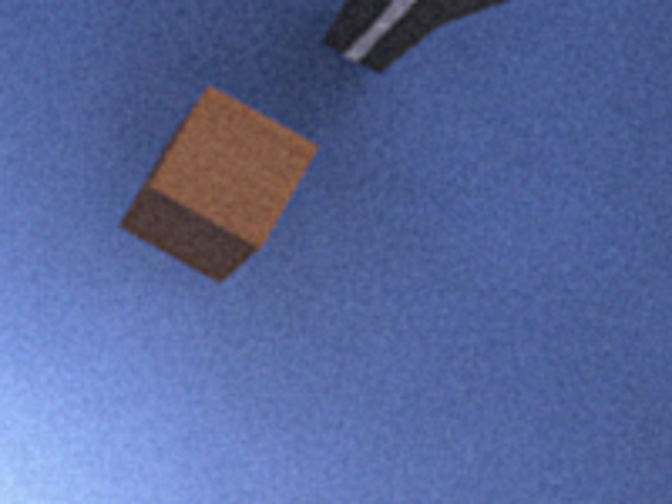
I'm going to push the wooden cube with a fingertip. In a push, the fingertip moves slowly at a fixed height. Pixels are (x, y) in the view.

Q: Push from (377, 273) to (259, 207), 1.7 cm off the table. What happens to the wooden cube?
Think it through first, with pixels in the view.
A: In the view, it goes mostly left.
The center of mass is at (214, 187). Projected to the push's height, it's at (218, 184).
The push's line passes through the center of mass.
Pushing left, through the center of mass, slides it with almost no turn.
Answer: It slides along with almost no turn.
